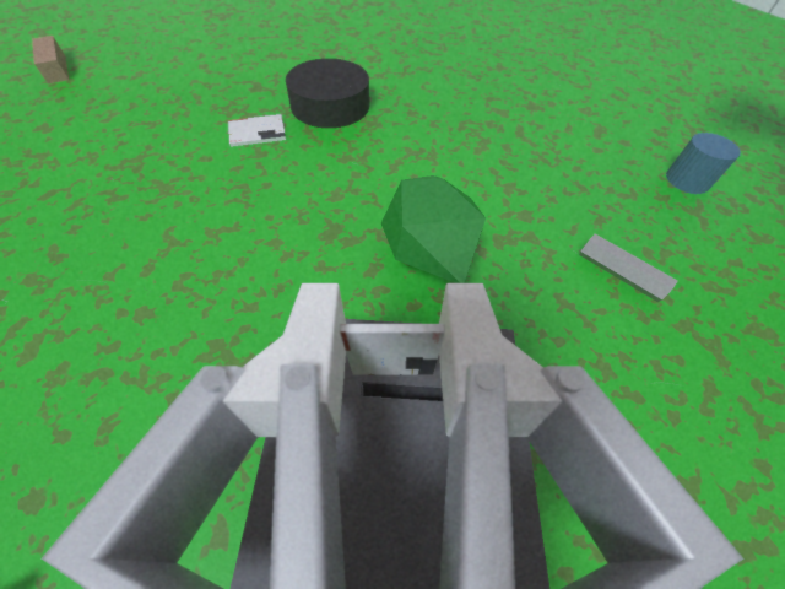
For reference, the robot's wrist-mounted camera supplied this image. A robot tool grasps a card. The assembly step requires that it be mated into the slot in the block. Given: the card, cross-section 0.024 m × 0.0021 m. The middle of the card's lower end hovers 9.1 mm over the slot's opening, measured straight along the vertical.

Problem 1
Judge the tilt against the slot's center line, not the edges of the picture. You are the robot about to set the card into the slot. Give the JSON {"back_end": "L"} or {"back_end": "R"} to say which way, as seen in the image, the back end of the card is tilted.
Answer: {"back_end": "L"}
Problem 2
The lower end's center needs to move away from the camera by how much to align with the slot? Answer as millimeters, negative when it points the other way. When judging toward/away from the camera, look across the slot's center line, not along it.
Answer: -2.3
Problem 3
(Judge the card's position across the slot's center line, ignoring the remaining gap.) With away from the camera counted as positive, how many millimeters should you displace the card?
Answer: -2.3 mm
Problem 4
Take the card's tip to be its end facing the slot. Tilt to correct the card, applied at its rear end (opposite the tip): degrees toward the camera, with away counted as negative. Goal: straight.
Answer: -5°
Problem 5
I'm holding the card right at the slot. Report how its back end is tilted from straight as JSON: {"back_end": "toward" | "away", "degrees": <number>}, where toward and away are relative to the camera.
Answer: {"back_end": "toward", "degrees": 5}
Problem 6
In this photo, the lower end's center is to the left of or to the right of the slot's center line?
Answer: Left
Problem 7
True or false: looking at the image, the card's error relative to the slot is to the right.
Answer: False
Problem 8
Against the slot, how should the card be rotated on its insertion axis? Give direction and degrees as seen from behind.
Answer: Clockwise 3°
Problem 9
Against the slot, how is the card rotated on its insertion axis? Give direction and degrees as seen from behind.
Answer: Anticlockwise 3°
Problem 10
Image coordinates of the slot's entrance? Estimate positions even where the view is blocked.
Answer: [403, 391]
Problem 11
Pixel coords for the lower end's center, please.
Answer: [392, 371]
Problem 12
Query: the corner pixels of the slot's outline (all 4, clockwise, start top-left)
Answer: [362, 382], [444, 387], [444, 401], [361, 395]
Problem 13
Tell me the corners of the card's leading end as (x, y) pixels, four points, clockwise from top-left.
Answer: [353, 368], [432, 368], [432, 375], [353, 375]
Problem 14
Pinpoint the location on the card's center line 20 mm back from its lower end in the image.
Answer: [392, 347]
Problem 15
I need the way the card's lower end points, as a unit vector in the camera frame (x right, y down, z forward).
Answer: [0.01, 0.49, 0.87]
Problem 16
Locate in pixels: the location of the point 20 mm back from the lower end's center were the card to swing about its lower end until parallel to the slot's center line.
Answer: [395, 340]
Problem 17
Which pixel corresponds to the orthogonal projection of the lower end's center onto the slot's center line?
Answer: [405, 380]
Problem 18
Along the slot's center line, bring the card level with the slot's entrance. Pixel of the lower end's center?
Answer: [391, 383]
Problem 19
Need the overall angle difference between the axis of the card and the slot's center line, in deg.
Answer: 6
